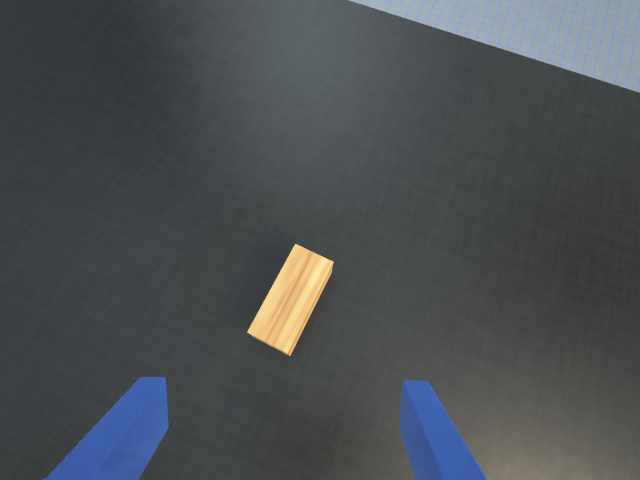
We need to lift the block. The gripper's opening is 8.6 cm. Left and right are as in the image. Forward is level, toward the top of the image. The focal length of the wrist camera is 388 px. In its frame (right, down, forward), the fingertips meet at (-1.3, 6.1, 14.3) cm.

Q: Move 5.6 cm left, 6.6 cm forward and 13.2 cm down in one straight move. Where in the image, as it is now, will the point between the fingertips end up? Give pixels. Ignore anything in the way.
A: (224, 297)

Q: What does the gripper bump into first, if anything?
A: The block
